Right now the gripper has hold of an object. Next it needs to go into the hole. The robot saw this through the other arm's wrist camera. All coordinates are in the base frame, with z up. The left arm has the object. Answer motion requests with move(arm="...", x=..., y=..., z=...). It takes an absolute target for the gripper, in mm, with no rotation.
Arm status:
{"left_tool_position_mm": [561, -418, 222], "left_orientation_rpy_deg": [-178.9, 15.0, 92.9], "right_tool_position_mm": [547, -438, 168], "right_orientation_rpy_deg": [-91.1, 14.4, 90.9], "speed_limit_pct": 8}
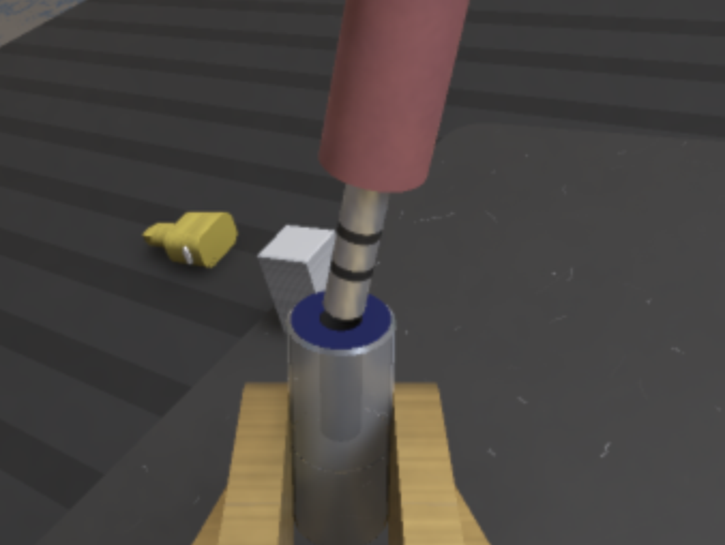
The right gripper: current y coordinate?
-438 mm
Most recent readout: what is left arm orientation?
[-178.9, 15.0, 92.9]
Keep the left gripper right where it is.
move(arm="left", x=561, y=-418, z=222)
